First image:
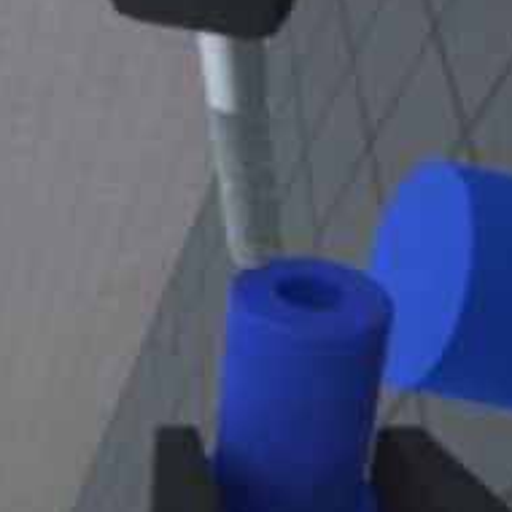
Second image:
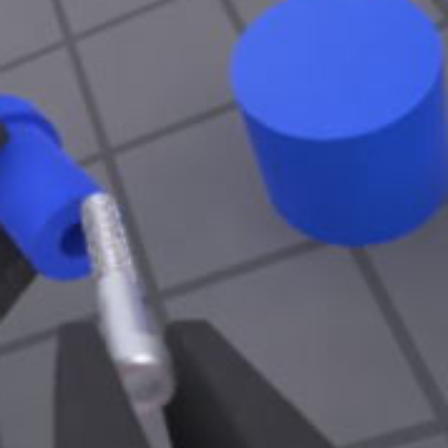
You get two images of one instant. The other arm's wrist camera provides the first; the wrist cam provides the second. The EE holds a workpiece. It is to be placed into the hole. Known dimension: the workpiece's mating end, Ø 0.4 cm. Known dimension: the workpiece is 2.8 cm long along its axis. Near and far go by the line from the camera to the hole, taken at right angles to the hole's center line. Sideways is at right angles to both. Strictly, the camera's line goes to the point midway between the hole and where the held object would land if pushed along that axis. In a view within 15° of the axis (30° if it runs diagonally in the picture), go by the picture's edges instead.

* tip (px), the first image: [256, 248]
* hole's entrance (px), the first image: [310, 291]
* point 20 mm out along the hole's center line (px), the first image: [345, 16]
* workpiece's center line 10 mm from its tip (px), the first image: [244, 148]
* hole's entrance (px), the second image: [79, 239]
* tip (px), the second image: [98, 208]
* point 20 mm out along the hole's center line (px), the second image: [179, 352]
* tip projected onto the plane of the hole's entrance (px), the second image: [91, 201]
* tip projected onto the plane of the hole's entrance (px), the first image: [254, 267]
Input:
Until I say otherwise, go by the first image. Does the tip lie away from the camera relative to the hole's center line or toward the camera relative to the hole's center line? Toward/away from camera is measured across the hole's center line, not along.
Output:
away
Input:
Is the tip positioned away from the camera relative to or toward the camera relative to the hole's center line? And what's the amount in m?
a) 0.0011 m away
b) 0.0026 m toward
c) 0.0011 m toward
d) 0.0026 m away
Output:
d
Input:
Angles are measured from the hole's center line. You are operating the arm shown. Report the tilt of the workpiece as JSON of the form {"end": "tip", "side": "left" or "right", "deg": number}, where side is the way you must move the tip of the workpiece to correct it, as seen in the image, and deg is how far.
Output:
{"end": "tip", "side": "left", "deg": 8}
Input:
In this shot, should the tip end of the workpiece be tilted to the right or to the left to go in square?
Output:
It should be tilted to the left.
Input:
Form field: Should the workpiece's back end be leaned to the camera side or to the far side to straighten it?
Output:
The back end should be leaned 21° to the far side.
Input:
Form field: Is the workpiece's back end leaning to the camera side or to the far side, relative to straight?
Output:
The back end leans 21° to the camera side.
